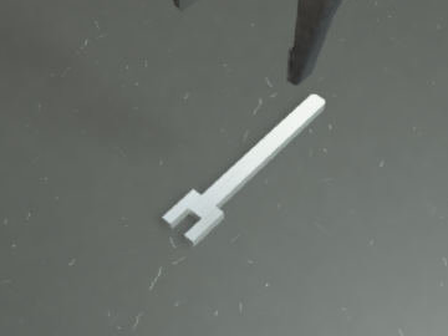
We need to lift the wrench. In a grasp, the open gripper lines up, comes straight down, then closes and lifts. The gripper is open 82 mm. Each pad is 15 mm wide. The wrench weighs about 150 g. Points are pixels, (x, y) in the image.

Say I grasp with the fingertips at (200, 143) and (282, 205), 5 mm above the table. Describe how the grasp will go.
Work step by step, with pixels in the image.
Way in: clear.
The fingers overlap it by 3 mm from their tips.
Width at the pads: 13 mm
Once gripped, the pads press on it head-on.
Weight: about 150 g
Center of mass: (247, 167), 8 mm horizontally from the middle of where it's gripped
The pads can hold that.
Answer: It's held firmly, and lifts cleanly.
